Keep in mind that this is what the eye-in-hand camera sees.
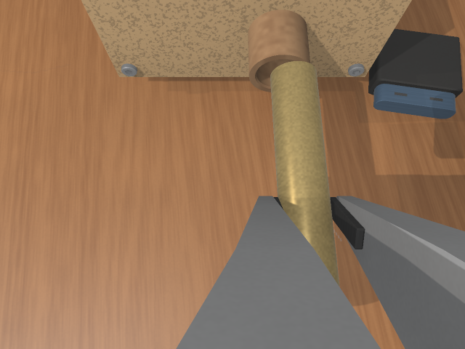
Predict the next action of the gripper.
Move the gripped tube 4 mm to the left and 1 mm further from the camera. Then slide it straight in.
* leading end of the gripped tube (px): (293, 75)
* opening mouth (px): (279, 75)
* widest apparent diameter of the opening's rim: 46 px
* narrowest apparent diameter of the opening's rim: 28 px
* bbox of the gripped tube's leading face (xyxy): [270, 61, 316, 87]
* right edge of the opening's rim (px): (302, 72)
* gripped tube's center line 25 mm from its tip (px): (299, 150)
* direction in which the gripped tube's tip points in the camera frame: [-0.02, -0.96, 0.30]
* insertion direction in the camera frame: [0.00, -0.95, 0.32]
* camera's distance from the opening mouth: 11.5 cm
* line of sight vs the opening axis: 55 degrees
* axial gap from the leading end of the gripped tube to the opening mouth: 1 mm
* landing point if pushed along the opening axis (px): (292, 71)
